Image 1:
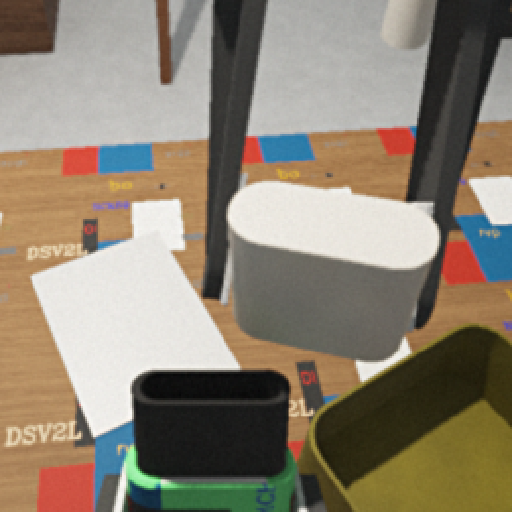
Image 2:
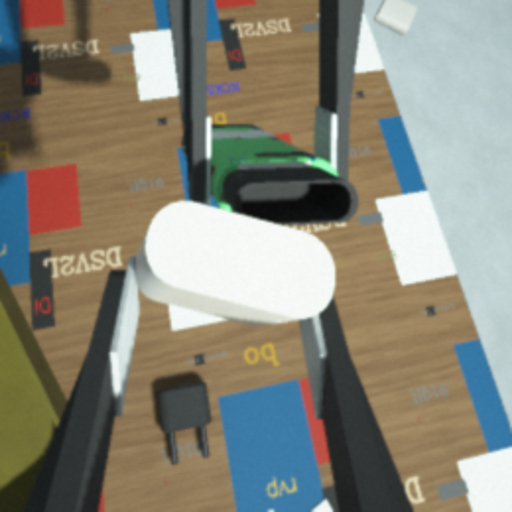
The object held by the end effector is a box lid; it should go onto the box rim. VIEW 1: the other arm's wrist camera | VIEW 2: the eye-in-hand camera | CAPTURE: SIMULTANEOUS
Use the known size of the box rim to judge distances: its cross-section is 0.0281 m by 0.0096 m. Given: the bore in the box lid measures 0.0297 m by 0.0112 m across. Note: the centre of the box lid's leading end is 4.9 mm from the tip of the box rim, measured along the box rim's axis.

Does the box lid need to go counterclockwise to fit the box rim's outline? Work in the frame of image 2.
Yes
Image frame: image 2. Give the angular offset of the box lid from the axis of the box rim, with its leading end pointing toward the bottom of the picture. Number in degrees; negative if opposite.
26
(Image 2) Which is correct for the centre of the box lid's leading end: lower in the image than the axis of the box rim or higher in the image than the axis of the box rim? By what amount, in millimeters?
Lower, 14 mm
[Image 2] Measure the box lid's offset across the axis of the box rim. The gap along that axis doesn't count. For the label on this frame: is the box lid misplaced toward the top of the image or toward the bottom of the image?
Bottom
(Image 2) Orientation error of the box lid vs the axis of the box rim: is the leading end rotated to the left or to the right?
Left
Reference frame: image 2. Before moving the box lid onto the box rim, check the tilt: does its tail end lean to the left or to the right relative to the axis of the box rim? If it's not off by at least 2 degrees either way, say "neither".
Right
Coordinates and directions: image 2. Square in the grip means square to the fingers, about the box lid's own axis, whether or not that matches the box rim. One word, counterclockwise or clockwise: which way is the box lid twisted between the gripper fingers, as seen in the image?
clockwise
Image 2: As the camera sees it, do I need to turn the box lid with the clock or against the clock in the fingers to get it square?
against
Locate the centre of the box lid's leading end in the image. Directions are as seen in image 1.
[316, 321]
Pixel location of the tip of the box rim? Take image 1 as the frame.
[210, 385]
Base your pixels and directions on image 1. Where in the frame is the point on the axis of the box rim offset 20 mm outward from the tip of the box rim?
[210, 284]
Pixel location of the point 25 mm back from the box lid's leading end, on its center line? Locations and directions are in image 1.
[328, 236]
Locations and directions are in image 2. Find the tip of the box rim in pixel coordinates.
[297, 203]
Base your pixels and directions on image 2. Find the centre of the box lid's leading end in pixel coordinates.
[210, 278]
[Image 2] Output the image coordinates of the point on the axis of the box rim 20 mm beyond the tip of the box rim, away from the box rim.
[328, 229]
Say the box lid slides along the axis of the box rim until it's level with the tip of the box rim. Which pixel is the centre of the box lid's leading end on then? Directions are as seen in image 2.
[207, 269]
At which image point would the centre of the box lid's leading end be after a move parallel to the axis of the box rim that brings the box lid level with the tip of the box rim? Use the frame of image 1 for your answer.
[314, 342]
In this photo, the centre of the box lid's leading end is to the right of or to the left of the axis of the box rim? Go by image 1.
Right
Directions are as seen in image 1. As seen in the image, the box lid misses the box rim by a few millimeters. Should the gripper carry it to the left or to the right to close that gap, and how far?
To the left, 19 mm
